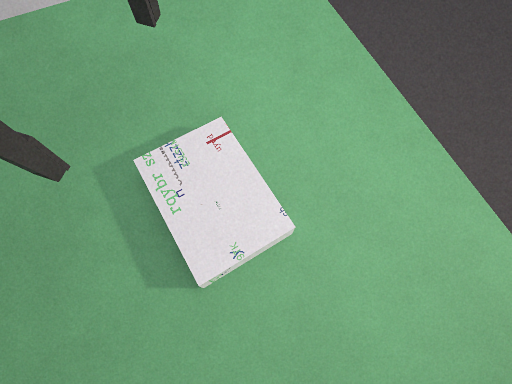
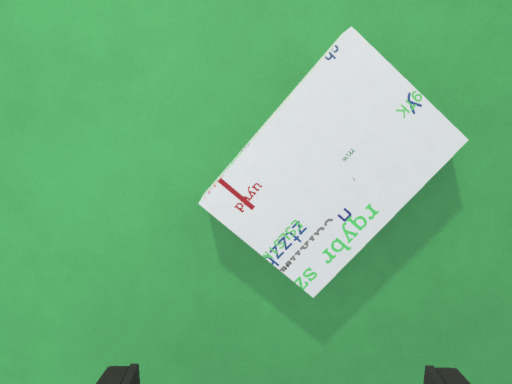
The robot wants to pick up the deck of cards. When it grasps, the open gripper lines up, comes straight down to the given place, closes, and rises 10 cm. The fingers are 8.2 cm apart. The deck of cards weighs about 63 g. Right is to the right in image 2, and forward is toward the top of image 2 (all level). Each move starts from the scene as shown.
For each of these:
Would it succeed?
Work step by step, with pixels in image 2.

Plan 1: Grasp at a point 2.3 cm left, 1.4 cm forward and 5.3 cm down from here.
Open fingertips: [119, 263] and [318, 262]
Their height above the table: 0.7 cm
Way in: a finger hits the deck of cards at [327, 260].
Answer: No.

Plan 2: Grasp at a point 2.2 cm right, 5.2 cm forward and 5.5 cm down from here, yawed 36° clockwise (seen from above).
Open fingertips: [246, 108] and [409, 229]
Their height above the table: 0.5 cm
Way in: clear.
The fingers overlap it by 1.1 cm from their tips.
Width at the pads: 5.8 cm
Once gripped, the pads press on it about 5° from head-on.
Weight: about 63 g
Center of mass: [327, 168], 0.0 cm horizontally from the middle of where it's gripped
The pads can hold that.
Answer: Yes.

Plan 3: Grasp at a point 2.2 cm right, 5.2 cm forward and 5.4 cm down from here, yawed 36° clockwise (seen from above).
Open fingertips: [245, 107] and [410, 230]
Their height above the table: 0.7 cm
Way in: clear.
The fingers overlap it by 1.0 cm from their tips.
Width at the pads: 5.8 cm
Once gripped, the pads press on it about 5° from head-on.
Weight: about 63 g
Center of mass: [327, 168], 0.0 cm horizontally from the middle of where it's gripped
The pads can hold that.
Answer: Yes.

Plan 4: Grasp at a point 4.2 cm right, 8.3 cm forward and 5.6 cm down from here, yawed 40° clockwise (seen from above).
Open fingertips: [307, 14] and [462, 159]
Their height above the table: 0.5 cm
Way in: clear.
The fingers overlap it by 1.2 cm from their tips.
Width at the pads: 5.8 cm
Once gripped, the pads press on it head-on.
Weight: about 63 g
Center of mass: [327, 168], 3.9 cm horizontally from the middle of where it's gripped
The pads can hold that.
Answer: Yes.

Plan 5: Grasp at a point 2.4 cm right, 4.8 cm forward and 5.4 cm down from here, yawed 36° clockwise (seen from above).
Open fingertips: [252, 118] and [415, 239]
Their height above the table: 0.6 cm
Way in: clear.
The fingers overlap it by 1.0 cm from their tips.
Width at the pads: 5.8 cm
Once gripped, the pads press on it head-on.
Weight: about 63 g
Center of mass: [327, 168], 0.2 cm horizontally from the middle of where it's gripped
The pads can hold that.
Answer: Yes.

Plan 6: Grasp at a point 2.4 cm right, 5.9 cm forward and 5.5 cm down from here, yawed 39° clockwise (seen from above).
Open fingertips: [256, 84] and [414, 216]
Their height above the table: 0.5 cm
Way in: clear.
The fingers overlap it by 1.1 cm from their tips.
Width at the pads: 5.8 cm
Once gripped, the pads press on it head-on.
Weight: about 63 g
Center of mass: [327, 168], 0.8 cm horizontally from the middle of where it's gripped
The pads can hold that.
Answer: Yes.

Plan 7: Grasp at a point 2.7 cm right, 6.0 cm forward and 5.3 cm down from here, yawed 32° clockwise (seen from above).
Open fingertips: [253, 91] and [430, 204]
Their height above the table: 0.8 cm
Way in: clear.
The fingers overlap it by 0.9 cm from their tips.
Width at the pads: 6.0 cm
Once gripped, the pads press on it about 10° from head-on.
Weight: about 63 g
Center of mass: [327, 168], 1.0 cm horizontally from the middle of where it's gripped
The pads can hold that.
Answer: Yes.
